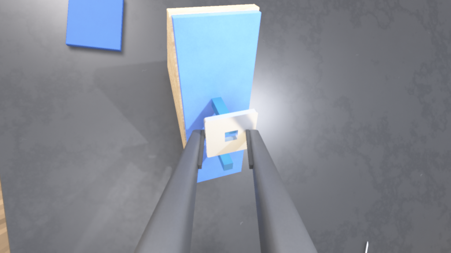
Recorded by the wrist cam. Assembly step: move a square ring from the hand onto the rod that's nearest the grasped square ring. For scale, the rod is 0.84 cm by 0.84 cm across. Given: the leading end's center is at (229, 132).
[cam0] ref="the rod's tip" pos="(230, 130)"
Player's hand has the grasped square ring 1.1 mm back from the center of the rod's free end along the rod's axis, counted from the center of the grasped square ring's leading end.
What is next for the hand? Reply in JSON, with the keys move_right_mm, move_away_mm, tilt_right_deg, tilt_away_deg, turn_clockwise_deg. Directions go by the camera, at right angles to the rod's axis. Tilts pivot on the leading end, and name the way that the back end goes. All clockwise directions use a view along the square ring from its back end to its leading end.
{"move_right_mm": 1.5, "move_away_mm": -0.2, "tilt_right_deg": 2, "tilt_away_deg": -1, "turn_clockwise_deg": 2}
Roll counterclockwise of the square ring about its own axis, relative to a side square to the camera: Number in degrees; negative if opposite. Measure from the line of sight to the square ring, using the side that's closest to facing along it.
-18
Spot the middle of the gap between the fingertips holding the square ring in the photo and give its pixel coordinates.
(225, 131)
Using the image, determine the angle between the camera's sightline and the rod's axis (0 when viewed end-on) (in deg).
47
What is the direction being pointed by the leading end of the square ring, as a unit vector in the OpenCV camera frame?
[-0.29, -0.66, 0.69]
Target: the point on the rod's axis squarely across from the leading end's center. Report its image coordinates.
(231, 131)
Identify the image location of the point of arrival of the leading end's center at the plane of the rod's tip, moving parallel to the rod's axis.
(229, 131)
